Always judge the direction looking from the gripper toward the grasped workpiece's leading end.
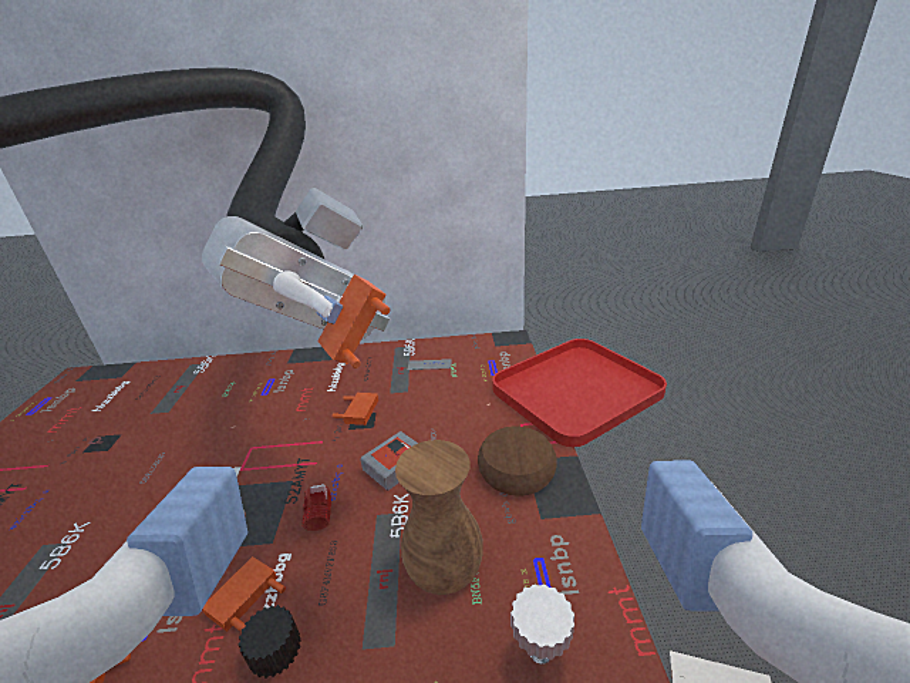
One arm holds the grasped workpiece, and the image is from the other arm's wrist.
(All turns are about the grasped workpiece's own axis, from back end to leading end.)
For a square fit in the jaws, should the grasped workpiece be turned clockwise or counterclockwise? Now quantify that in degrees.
0°
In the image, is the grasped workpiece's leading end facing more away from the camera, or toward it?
toward
